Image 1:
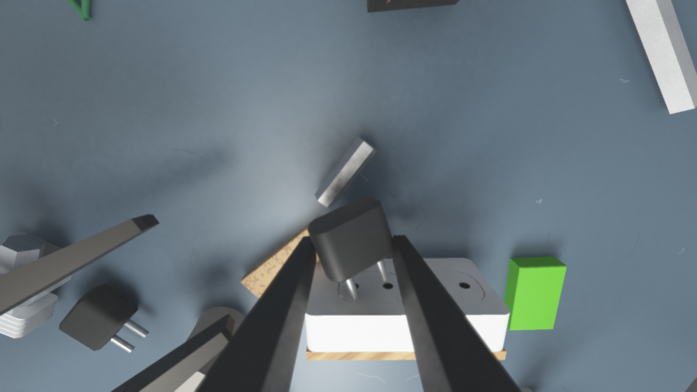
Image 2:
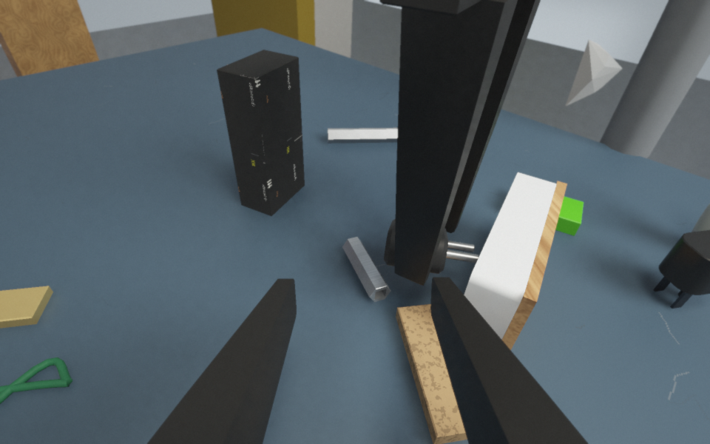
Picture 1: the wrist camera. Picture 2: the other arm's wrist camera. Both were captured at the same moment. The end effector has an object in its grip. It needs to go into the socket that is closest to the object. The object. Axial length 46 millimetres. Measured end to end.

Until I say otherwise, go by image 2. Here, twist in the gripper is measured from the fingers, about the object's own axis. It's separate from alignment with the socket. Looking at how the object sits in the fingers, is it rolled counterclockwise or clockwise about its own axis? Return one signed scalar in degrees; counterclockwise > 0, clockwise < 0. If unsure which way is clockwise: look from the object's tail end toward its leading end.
+27
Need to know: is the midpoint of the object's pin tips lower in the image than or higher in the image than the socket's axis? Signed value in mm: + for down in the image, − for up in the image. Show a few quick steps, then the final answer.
Leading end at [476, 253], socket at [479, 264]
Gap along the axis ≈ 3.1 mm
Pushed straight in, it lands at [482, 256]
Its miss has a component of 8.5 px up in the image
Scale that way ≈ 1.93 px/mm
Offset = 8.5 / 1.93 = 4.4 mm
Answer: -4.4
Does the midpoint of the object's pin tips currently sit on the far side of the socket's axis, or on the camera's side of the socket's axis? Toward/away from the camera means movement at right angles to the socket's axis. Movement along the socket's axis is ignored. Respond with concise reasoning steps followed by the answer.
Image 2: leading end at [476, 253], socket at [479, 264]
Image 1: leading end at [370, 288], socket at [370, 286]
Let g be the gap along the axis, d the offset away from image 2's camera, and s the offset downward in image 2
s ≈ -4.4 mm
In image 2 it looks 3.3 mm out along the axis: 1.0 g - 0.04 d = 3.3
In image 1 it looks 0.0 mm across the axis (right is positive): 0.7 d - 0.72 s = 0.0
Solving: g = 3.1 mm, d = -4.5 mm
Answer: camera's side
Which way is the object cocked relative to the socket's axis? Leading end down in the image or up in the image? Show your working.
Leading end at [476, 253]
30 mm back along its center line: [418, 244]
If it were straight, that would be at [422, 233]
The difference has a component of 11.9 px down in the image
At about 1.87 px/mm, that's 11.9 / 1.87 = 6.4 mm
Its tail end leans asin(6.4 / 30) = 12° that way, so its leading end points up in the image
Answer: up
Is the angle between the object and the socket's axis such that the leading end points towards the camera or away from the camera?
away
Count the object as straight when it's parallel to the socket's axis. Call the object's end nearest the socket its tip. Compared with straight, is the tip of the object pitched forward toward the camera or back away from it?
The tip is pitched back away from the camera.
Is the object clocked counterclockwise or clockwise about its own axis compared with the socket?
counterclockwise
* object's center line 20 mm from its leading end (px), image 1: [359, 256]
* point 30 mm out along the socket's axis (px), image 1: [371, 237]
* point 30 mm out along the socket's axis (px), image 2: [426, 243]
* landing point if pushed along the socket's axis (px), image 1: [370, 293]
